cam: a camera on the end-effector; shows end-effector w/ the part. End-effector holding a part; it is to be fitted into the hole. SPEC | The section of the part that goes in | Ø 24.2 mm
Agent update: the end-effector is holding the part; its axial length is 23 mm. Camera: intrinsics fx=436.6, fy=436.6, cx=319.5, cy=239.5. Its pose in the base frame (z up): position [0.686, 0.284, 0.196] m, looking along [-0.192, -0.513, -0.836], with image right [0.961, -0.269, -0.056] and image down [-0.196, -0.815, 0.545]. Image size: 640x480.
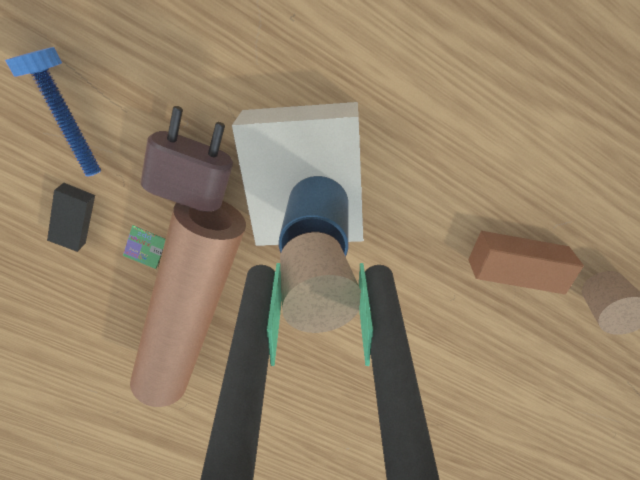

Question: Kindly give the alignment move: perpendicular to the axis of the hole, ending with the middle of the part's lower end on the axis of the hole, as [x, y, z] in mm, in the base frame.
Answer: [-1.5, -4.3, 0.0]
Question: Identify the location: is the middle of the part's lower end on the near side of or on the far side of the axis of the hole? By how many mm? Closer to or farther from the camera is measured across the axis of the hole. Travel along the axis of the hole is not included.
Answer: 4.5 mm to the near side
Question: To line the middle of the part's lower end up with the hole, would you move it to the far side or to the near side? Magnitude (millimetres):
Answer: 4.5 mm to the far side
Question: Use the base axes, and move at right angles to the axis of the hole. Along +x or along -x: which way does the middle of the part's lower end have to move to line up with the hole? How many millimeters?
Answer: 1.5 mm -x
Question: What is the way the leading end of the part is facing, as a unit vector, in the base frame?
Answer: [-0.20, 0.14, -0.97]
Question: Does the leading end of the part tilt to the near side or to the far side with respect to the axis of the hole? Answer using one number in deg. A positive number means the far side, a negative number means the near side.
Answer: -3.6
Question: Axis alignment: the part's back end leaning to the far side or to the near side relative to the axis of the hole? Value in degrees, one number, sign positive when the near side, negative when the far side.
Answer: -3.6
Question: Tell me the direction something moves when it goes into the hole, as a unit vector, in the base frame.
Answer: [0.00, 0.00, -1.00]
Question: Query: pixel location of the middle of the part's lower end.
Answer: (311, 257)
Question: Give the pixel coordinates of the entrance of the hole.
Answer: (313, 246)
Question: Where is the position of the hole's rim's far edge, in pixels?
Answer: (310, 271)
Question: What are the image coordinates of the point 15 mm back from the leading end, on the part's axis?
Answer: (318, 287)
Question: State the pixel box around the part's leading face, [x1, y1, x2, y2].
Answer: [279, 232, 341, 280]
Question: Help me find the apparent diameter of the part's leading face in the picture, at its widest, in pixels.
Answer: 63
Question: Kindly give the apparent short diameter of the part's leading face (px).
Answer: 47
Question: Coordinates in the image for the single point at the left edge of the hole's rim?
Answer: (281, 242)
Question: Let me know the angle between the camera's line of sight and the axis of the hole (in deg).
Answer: 34.2
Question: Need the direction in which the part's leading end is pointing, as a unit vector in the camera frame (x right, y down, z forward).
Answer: [-0.17, -0.61, 0.77]
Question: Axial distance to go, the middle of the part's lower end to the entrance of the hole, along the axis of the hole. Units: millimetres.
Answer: 14.0 mm
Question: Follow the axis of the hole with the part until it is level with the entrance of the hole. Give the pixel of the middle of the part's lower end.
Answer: (313, 236)
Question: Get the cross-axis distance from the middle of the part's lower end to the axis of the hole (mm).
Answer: 4.5
